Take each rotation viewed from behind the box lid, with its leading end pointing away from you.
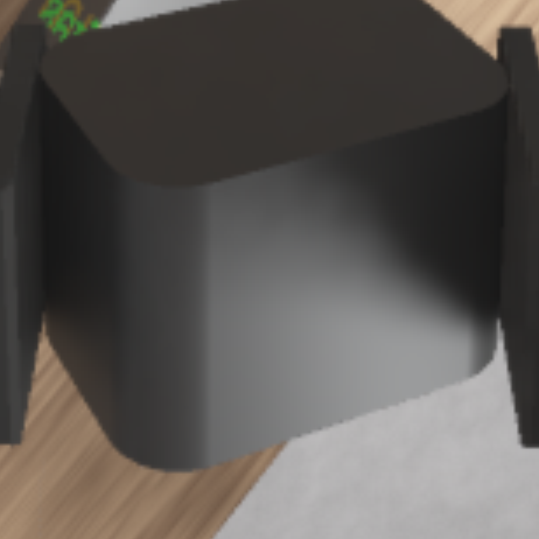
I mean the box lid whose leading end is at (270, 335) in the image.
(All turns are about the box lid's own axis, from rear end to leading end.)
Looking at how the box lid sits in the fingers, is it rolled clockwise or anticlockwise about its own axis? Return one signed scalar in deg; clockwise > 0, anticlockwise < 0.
-27
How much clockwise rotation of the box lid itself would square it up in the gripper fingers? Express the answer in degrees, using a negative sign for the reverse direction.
27
